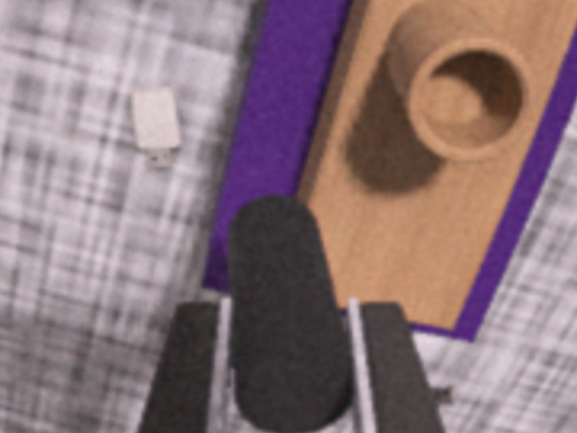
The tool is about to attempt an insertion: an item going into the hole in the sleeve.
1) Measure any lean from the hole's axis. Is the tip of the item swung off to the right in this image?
No.

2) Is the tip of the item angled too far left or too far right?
Too far left

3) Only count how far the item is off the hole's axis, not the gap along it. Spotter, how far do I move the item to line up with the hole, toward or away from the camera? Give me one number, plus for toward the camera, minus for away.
+14.8 mm

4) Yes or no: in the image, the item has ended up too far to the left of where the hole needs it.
Yes
